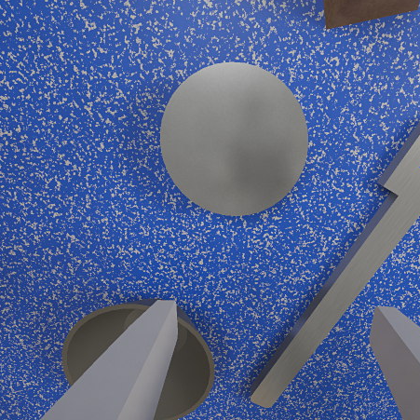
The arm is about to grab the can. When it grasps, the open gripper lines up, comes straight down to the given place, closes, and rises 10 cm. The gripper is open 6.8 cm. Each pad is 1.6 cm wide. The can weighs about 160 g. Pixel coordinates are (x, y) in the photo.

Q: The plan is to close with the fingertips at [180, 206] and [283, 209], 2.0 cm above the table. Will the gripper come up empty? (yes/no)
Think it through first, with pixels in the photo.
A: Way in: clear.
The fingers overlap it by 1.5 cm from their tips.
They meet a corner or a slope.
That's too steep for friction to hold.
Answer: yes
